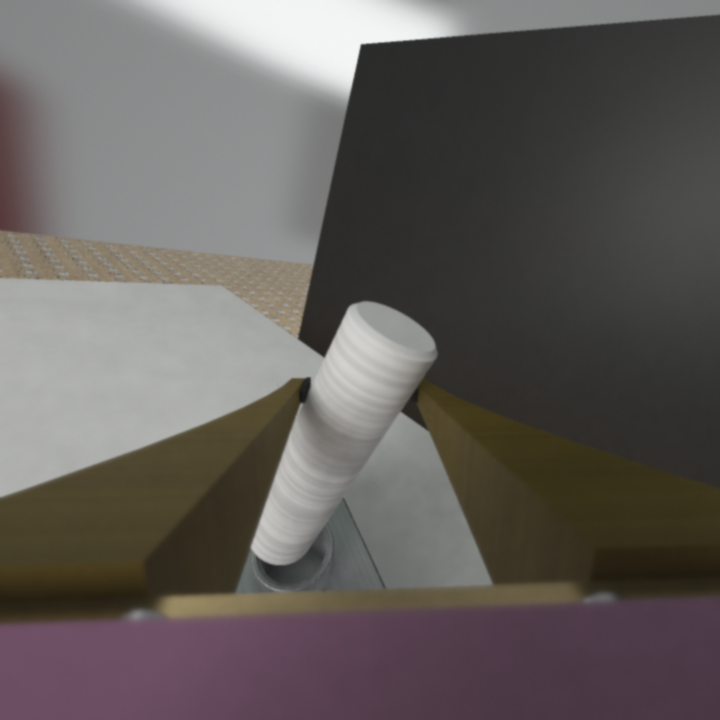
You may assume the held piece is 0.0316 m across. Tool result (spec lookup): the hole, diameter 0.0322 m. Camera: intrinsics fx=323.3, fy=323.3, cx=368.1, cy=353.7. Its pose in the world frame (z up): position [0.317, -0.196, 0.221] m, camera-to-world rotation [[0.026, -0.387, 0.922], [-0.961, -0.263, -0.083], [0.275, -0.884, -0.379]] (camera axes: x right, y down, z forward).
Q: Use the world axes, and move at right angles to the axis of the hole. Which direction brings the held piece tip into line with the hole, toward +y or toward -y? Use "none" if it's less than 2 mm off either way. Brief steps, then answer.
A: Move to the right ≈ 5.7 mm, along [0.35, -0.91, 0.24]
Move away from the viewer ≈ 0.2 mm, along [0.93, 0.37, 0.03]
y: 5.7 × -0.91 + 0.2 × 0.37 = -5.1 mm
Final answer: -y
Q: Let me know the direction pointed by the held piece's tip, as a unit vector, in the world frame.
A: [0.08, 0.17, -0.98]
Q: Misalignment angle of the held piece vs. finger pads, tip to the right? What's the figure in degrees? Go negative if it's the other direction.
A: -24
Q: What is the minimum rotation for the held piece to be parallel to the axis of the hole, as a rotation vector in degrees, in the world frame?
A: [-22, -2, -2]
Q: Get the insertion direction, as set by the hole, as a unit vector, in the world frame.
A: [0.12, -0.22, -0.97]
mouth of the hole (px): [293, 546]
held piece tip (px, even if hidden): [279, 531]
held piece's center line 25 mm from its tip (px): [297, 499]
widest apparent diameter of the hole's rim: 71 px
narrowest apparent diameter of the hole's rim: 60 px
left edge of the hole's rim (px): [260, 556]
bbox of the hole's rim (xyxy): [260, 516, 326, 581]
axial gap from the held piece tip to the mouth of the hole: 15.8 mm
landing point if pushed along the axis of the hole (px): [282, 550]
